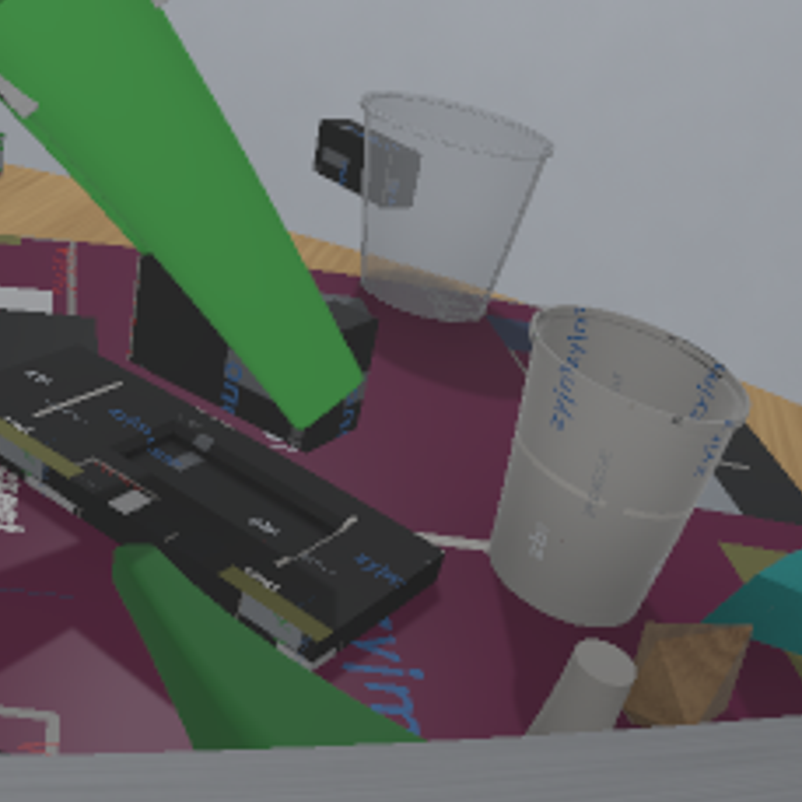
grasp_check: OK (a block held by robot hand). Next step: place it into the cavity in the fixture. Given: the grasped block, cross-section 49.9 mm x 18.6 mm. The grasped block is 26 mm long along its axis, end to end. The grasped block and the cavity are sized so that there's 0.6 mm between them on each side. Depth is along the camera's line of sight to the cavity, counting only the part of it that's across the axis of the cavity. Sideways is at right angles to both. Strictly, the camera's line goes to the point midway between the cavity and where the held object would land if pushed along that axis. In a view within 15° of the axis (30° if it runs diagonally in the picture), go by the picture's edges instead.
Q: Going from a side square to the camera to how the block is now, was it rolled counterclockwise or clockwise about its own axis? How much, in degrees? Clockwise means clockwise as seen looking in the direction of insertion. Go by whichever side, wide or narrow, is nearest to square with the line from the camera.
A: clockwise, 34°

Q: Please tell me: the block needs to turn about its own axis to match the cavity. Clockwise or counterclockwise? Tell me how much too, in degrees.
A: counterclockwise, 1°

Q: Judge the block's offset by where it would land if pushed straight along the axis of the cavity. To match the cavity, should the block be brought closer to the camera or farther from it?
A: Farther

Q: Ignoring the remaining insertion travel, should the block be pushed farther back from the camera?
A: Yes.

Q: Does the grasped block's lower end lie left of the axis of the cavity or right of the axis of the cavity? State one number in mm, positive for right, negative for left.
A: -1.6

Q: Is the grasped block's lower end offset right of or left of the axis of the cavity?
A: left

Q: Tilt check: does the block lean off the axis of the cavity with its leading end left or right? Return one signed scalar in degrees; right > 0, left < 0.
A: 1

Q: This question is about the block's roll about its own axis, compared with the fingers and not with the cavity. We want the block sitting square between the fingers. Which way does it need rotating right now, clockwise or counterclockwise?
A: It needs rotating clockwise, by 26°.

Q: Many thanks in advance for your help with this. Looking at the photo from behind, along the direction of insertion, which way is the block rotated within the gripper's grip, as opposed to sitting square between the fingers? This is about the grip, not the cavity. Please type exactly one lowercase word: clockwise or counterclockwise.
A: counterclockwise

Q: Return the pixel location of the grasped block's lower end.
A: [239, 394]

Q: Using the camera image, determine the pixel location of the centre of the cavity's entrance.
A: [228, 484]

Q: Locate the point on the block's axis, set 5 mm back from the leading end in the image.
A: [242, 374]

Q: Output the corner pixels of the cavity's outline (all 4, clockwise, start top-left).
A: [119, 448], [174, 425], [341, 523], [291, 553]

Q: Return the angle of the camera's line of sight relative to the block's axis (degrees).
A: 65°

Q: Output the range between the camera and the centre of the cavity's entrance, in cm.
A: 27.1 cm

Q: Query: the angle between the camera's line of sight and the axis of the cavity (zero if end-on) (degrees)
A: 60°

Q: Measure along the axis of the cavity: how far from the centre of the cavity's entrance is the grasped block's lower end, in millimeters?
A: 23.9 mm

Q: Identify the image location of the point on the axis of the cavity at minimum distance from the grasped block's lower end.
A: [247, 391]

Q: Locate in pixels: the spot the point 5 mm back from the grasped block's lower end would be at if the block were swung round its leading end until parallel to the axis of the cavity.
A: [243, 374]

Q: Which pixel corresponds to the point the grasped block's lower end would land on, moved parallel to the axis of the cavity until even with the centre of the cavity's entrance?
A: [221, 488]
